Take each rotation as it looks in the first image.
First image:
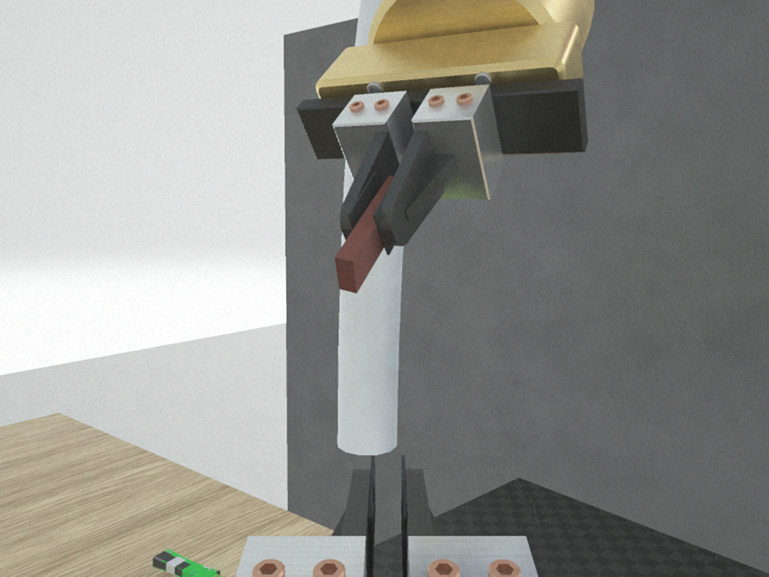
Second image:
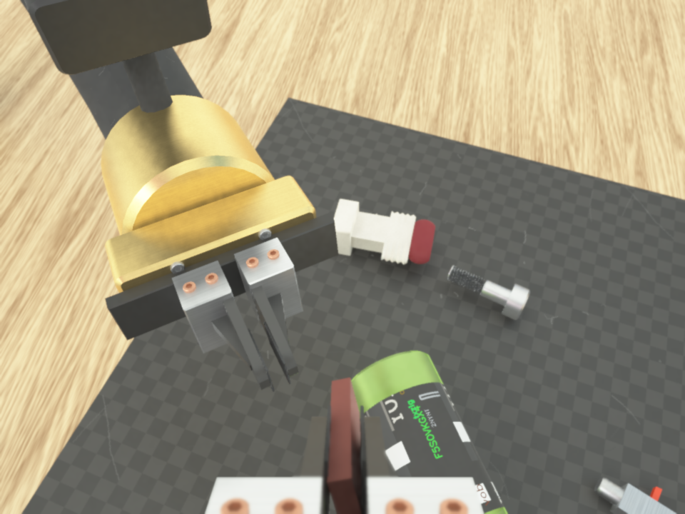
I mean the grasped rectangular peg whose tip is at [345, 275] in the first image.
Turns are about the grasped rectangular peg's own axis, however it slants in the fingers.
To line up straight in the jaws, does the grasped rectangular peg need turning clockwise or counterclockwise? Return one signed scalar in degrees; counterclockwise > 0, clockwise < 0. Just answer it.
+13
